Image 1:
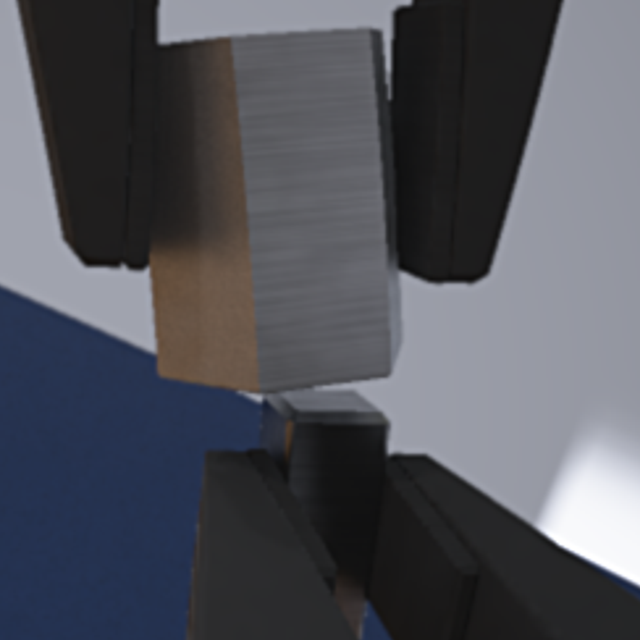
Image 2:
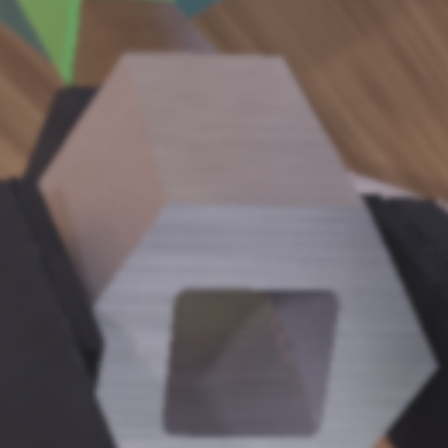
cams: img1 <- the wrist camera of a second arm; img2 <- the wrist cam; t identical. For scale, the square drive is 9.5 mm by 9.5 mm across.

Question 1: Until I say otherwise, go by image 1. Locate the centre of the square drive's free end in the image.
(326, 399)

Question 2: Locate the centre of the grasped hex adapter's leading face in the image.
(284, 360)

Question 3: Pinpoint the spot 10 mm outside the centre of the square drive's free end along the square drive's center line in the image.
(336, 286)

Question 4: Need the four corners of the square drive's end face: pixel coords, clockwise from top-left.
(272, 387), (354, 389), (383, 412), (295, 410)

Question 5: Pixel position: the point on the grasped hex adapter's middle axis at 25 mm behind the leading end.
(263, 74)

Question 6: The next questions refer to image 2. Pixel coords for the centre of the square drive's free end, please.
(225, 190)

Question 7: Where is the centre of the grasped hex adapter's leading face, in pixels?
(193, 182)

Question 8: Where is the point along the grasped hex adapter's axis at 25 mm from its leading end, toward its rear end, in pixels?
(242, 339)

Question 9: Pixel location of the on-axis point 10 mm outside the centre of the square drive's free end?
(263, 245)

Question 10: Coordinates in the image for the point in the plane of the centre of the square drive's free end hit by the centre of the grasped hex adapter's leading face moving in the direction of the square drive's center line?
(183, 167)

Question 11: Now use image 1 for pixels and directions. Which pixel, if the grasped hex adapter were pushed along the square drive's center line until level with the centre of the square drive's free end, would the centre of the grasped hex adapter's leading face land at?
(282, 393)

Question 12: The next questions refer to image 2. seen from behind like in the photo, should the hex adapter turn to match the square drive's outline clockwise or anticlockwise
clockwise

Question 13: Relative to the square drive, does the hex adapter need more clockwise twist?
Yes.

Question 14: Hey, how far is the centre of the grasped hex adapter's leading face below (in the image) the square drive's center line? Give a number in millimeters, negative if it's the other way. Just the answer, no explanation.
-1.8

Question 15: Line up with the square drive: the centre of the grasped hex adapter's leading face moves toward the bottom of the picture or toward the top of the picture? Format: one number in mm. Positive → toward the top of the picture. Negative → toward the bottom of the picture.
-1.8

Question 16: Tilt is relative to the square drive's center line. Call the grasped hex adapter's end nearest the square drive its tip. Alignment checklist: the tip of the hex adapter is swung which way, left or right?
right

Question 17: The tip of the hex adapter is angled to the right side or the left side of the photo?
It is angled to the right side.

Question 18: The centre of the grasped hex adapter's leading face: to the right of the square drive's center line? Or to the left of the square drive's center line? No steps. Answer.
Left
